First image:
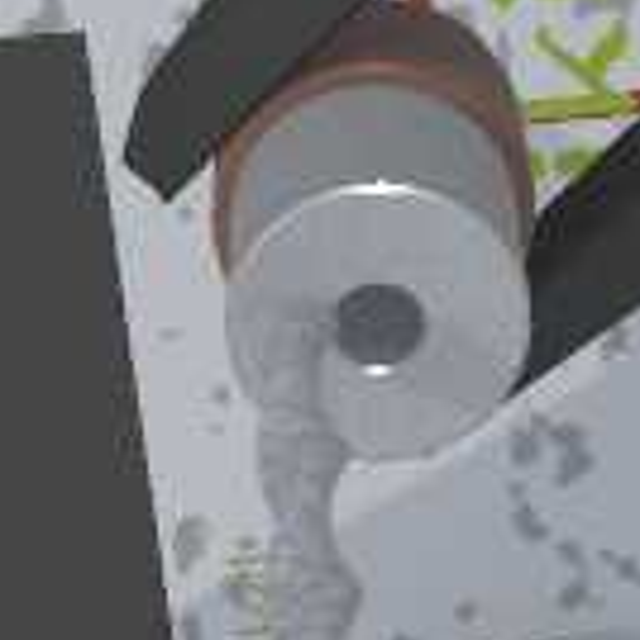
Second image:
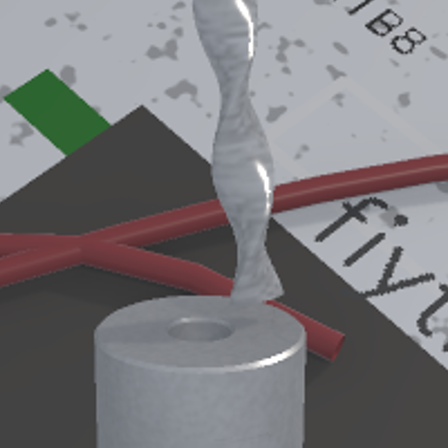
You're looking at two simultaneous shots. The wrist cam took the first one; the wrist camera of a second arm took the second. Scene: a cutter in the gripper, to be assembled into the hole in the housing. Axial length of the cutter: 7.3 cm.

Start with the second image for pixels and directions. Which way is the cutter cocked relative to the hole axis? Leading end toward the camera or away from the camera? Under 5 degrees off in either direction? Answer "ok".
ok
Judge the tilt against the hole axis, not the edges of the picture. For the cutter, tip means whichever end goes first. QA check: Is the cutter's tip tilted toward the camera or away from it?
The tip is tilted 4° toward the camera.
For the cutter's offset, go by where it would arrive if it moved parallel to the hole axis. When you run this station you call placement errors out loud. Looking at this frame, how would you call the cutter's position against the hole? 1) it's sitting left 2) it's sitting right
2
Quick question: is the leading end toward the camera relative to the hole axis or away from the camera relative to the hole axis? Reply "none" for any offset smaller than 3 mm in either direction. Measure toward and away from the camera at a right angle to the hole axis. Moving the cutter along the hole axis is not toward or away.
none
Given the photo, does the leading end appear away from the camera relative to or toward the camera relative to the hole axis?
away
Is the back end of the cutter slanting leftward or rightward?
It slants leftward.
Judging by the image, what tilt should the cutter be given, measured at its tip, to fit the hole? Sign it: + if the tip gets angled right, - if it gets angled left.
-7°
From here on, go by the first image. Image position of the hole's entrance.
(378,328)
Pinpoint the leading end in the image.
(294,315)
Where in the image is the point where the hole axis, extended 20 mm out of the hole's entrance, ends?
(383,461)
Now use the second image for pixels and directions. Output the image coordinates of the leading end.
(256,298)
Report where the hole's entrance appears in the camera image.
(200,329)
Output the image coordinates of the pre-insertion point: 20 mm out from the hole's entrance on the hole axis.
(200,127)
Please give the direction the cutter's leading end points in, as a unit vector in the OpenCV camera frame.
[0.12, 0.95, 0.30]
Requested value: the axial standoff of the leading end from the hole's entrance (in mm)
2.4
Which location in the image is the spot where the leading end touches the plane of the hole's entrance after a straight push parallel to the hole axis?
(256,321)
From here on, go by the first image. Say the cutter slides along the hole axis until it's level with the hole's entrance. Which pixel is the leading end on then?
(294,301)
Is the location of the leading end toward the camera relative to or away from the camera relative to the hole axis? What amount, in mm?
2.1 mm toward
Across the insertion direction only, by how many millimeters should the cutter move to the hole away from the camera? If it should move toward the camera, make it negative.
+2.1 mm
